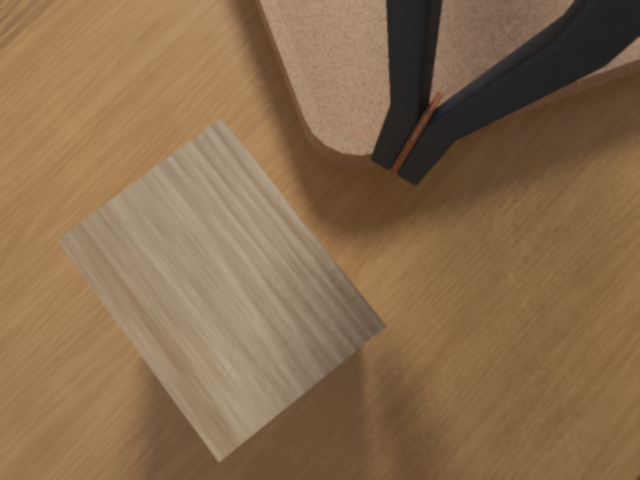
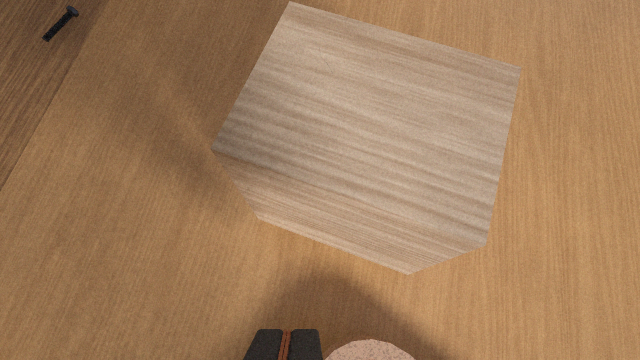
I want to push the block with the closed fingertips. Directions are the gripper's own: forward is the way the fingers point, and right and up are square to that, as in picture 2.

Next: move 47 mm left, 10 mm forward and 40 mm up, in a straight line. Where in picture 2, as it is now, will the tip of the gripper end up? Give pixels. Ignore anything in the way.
(150, 216)

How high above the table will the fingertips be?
57 mm

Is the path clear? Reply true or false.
true

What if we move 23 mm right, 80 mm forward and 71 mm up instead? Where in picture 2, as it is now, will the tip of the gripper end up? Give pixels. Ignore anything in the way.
(342, 137)

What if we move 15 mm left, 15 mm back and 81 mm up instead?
(222, 73)
